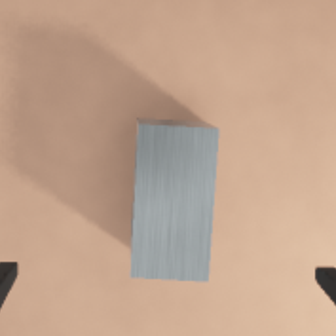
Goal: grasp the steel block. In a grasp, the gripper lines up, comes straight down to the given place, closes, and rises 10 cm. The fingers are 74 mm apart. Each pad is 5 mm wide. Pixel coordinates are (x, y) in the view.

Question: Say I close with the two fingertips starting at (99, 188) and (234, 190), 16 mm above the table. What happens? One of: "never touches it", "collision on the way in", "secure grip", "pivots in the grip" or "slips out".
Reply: secure grip
